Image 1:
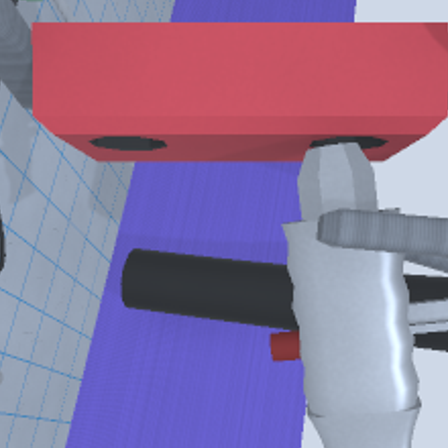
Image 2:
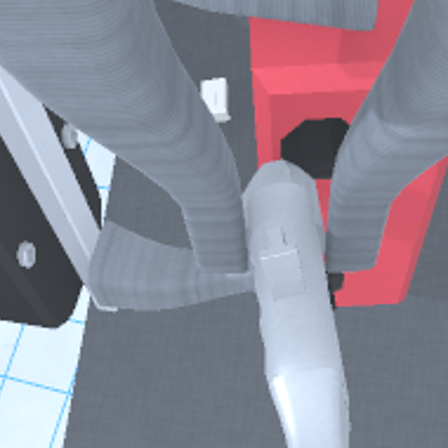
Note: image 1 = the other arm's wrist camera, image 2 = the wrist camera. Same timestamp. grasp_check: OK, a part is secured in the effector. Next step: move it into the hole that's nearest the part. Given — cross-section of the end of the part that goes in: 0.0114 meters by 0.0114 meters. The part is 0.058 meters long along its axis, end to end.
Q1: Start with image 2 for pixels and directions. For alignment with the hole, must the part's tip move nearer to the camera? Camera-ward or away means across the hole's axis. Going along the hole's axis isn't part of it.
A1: yes
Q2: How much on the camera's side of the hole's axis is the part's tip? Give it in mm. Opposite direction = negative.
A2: -3.4
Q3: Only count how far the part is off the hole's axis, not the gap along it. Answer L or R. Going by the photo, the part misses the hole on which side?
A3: L
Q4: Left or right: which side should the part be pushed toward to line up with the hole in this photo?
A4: right
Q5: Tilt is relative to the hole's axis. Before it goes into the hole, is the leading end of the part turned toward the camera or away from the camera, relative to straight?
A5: away
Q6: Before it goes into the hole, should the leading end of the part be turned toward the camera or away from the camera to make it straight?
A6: toward
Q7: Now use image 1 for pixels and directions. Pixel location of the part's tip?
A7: (331, 147)
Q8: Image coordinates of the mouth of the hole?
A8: (347, 143)
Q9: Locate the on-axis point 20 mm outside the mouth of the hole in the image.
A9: (347, 264)
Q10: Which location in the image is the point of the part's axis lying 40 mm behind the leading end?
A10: (361, 398)
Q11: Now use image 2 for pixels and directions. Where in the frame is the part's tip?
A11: (277, 180)
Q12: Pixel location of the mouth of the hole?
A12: (321, 150)
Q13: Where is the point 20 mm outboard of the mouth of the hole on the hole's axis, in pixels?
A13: (330, 265)
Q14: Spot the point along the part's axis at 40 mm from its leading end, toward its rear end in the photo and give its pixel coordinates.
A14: (311, 401)
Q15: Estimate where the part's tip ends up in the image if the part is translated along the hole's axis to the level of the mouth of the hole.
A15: (276, 171)
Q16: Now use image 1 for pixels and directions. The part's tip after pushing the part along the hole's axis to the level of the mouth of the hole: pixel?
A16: (331, 135)
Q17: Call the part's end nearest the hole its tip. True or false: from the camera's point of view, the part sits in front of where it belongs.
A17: True
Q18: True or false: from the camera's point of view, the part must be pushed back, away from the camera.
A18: True
